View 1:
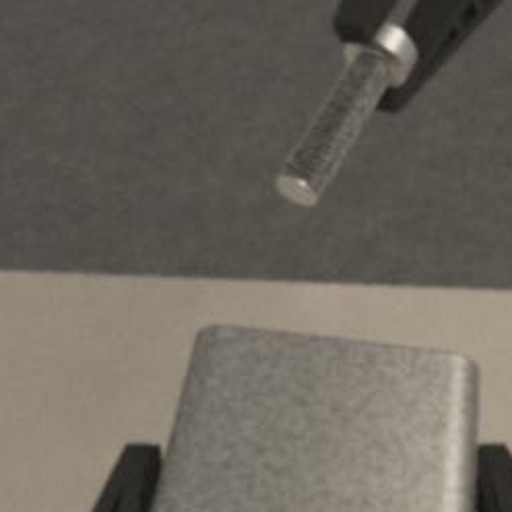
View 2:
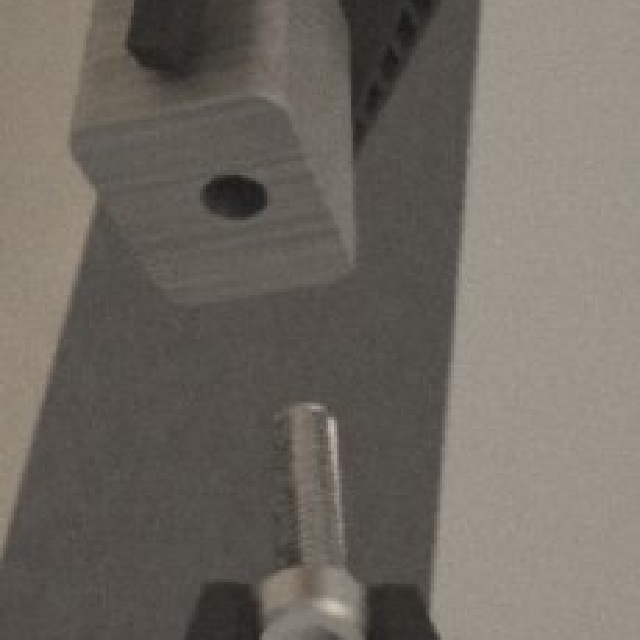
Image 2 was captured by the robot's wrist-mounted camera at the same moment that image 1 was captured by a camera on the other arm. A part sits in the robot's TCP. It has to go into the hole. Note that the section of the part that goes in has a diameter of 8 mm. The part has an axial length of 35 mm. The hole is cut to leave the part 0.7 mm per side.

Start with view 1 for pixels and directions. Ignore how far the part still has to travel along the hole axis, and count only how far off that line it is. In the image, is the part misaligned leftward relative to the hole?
Yes
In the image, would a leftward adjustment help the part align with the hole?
No
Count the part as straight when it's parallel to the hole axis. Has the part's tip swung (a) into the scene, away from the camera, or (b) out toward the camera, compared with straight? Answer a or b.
a
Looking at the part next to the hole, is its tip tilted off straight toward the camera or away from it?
Its tip is tilted off away from the camera.
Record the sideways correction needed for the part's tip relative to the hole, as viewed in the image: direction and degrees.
Right, 19°
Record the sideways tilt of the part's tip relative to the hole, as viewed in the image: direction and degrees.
Left, 19°
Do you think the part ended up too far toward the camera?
Yes
